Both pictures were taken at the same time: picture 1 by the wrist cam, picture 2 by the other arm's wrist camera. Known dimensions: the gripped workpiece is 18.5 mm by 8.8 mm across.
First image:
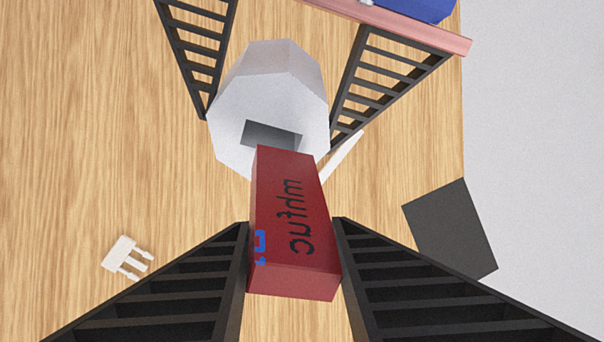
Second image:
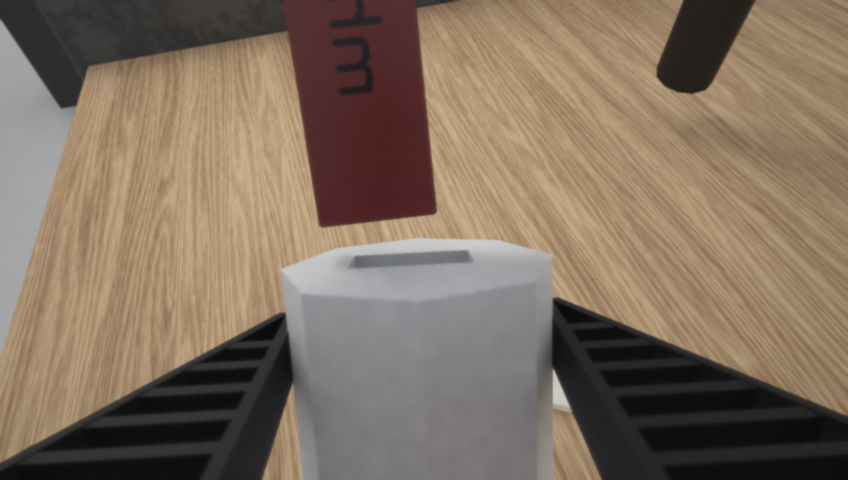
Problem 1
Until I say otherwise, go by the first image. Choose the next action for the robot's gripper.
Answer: Swing the gripped workpiece's back end 4° left and 3° away from the camera, pivoting on its tip. Roll it 3° clockwise, as seen from its back end. Move the gripped workpiece 4.2 mm left and 3.9 mm toward the camera. Then guide it straight in.

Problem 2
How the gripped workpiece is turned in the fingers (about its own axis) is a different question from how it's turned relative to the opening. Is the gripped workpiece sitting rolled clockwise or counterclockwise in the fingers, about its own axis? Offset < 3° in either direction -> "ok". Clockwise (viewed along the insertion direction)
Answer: Clockwise
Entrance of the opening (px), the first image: [271, 139]
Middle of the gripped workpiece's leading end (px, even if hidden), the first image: [282, 160]
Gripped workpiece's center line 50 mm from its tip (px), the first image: [294, 273]
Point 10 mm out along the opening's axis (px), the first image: [269, 154]
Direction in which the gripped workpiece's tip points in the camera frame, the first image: [-0.10, -0.49, 0.86]
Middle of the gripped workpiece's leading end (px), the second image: [379, 216]
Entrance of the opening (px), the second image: [411, 258]
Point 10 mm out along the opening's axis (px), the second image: [407, 196]
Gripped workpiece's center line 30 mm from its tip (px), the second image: [353, 20]
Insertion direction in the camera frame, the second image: [0.05, 0.98, 0.18]
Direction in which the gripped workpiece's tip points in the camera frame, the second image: [0.10, 0.96, 0.25]
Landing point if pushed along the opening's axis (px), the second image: [381, 256]
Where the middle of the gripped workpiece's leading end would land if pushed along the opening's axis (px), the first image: [282, 150]

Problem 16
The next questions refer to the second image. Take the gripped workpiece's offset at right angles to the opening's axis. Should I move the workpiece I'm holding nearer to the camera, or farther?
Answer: I should move it nearer.

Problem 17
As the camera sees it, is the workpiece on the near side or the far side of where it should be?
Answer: the far side
